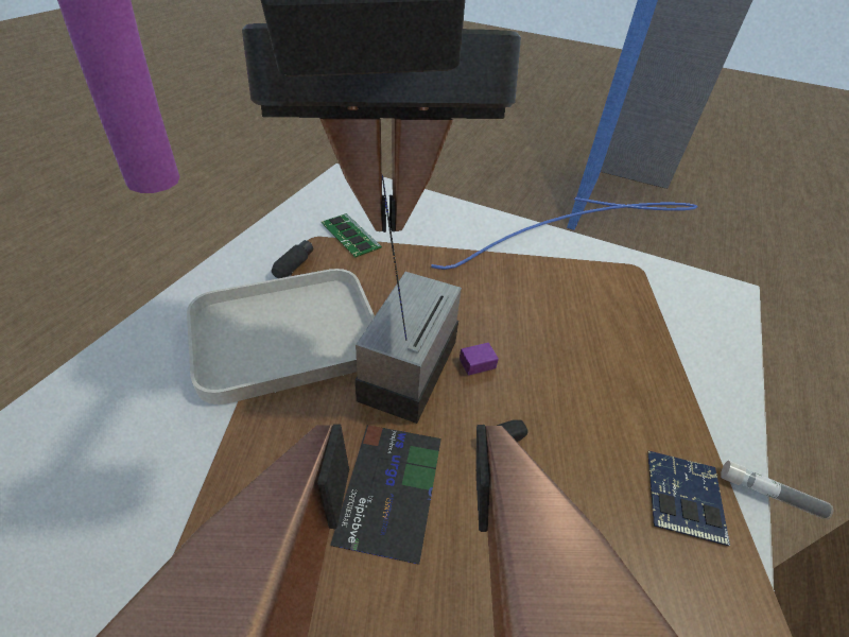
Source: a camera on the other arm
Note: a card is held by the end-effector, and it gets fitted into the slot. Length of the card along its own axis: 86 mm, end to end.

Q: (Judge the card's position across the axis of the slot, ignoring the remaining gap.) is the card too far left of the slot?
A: yes
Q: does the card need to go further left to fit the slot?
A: no
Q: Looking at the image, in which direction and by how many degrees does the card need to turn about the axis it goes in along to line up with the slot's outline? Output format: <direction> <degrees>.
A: clockwise 28
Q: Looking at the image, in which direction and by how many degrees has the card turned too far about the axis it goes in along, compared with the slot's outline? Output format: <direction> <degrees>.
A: counterclockwise 28
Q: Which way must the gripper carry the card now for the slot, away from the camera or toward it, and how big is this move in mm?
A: Away from the camera, 7.5 mm.
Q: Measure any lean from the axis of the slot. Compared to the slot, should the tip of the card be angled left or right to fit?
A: Left.
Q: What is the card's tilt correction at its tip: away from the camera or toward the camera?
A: The tip needs 4° away from the camera.
